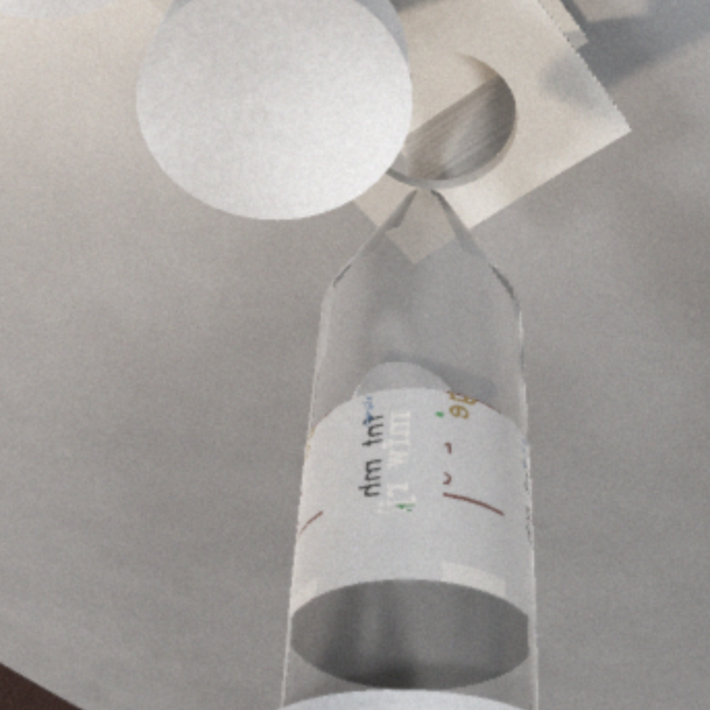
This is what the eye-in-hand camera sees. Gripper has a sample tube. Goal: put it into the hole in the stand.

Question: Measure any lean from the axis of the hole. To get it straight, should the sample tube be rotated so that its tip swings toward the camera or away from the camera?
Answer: Away from the camera
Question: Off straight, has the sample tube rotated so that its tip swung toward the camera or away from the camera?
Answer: Toward the camera
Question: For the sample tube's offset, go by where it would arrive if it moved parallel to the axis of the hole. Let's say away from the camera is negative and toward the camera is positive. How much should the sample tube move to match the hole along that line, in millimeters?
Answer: -1.3 mm
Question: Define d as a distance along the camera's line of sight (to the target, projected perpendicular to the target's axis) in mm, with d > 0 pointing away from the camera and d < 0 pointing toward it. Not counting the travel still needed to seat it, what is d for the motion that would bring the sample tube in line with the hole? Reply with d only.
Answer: 1.3
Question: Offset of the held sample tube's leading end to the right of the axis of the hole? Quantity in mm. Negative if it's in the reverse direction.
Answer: -3.9
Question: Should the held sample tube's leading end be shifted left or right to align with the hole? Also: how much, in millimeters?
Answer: Right, 3.9 mm
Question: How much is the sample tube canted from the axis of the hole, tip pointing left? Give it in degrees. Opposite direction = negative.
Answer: -4
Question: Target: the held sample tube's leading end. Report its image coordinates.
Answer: [424, 205]
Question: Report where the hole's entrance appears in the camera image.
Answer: [438, 122]
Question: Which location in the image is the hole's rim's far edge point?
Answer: [445, 188]
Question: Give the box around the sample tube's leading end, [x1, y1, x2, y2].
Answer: [402, 188, 446, 222]
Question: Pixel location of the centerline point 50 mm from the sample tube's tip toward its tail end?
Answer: [416, 462]
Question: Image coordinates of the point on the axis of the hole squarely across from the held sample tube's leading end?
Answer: [450, 209]
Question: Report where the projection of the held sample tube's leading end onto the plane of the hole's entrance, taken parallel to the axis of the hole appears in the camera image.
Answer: [416, 118]
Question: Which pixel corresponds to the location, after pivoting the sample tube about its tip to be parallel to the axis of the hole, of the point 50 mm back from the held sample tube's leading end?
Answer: [443, 422]
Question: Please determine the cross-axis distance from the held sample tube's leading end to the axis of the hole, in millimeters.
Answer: 4.1 mm
